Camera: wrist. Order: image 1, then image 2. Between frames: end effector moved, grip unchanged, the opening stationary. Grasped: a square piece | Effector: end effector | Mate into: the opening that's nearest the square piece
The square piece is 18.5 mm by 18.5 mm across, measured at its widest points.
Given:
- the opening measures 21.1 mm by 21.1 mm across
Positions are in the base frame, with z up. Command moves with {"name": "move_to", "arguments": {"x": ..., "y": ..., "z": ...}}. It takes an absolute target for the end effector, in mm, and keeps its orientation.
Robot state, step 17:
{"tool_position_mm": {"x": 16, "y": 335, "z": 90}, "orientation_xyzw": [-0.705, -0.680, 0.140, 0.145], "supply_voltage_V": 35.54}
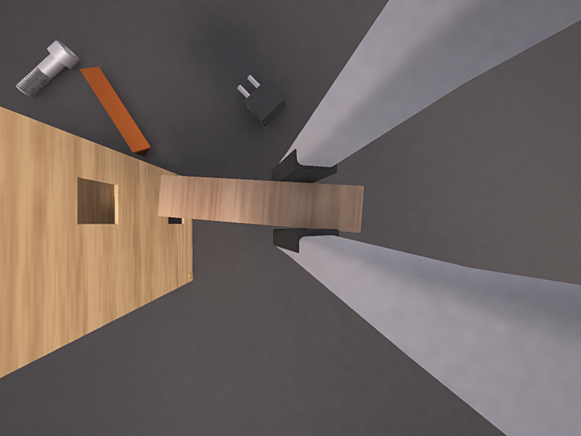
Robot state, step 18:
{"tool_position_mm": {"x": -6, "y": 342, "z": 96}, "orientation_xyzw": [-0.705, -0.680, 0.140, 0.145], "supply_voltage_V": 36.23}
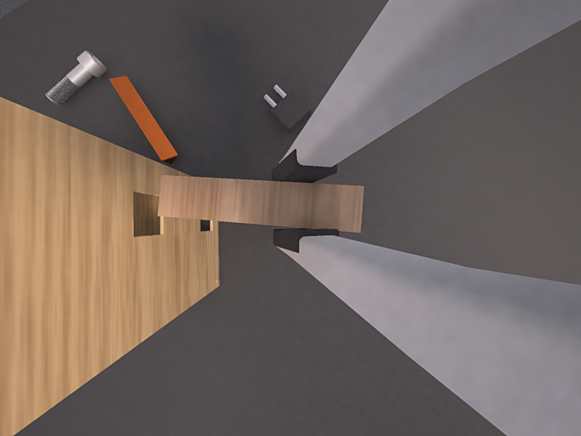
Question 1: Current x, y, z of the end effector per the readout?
{"x": -6, "y": 342, "z": 96}
